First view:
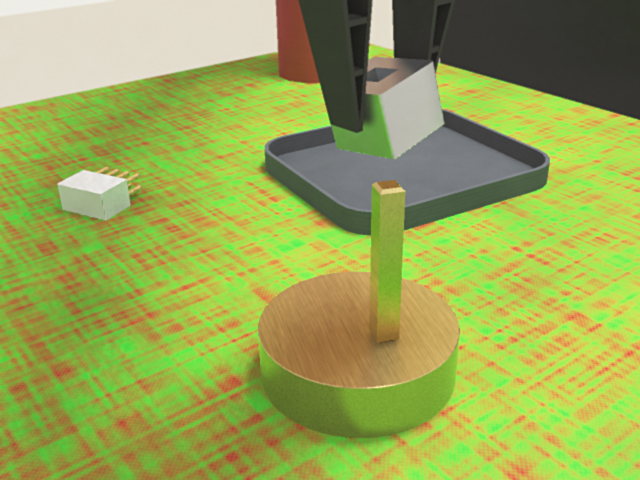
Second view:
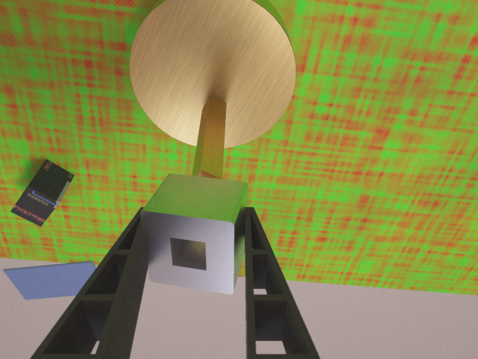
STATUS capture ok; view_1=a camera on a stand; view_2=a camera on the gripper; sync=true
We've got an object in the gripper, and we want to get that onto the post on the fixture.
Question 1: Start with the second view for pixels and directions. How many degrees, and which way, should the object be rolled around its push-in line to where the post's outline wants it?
29° clockwise.
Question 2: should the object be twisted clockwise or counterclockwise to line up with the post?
clockwise
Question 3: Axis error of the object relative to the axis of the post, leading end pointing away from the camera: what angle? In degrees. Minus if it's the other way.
6
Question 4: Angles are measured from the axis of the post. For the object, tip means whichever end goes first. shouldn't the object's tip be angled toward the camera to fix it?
yes
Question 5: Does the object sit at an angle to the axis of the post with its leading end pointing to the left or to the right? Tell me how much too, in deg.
Right, 12°
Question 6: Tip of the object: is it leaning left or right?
Right.
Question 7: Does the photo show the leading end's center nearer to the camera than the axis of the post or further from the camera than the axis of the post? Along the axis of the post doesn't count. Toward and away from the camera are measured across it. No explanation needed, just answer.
Nearer
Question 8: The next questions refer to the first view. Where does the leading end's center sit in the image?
(390, 136)
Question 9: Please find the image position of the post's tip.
(388, 184)
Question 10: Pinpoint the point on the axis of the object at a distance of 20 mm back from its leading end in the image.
(377, 80)
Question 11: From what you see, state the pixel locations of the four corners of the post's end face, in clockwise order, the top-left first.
(376, 182), (394, 179), (400, 187), (382, 189)
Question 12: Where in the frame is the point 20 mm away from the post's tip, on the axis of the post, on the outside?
(390, 129)
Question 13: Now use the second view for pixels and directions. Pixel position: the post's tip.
(205, 184)
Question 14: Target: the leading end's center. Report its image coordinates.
(208, 211)
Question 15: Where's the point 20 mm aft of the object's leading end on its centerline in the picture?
(190, 250)
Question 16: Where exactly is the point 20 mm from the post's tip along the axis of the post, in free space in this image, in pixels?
(201, 222)
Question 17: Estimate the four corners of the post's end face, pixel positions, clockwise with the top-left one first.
(201, 174), (217, 181), (210, 193), (194, 187)
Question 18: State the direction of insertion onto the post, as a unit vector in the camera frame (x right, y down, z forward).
[0.00, -0.61, 0.79]
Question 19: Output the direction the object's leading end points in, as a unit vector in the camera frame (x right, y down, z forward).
[0.20, -0.49, 0.85]
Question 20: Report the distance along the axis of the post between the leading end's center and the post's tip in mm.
17 mm
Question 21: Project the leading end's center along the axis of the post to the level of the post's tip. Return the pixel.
(211, 181)
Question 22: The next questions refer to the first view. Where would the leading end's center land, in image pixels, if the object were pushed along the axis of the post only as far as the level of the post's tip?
(389, 181)
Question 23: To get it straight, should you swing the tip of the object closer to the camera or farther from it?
closer
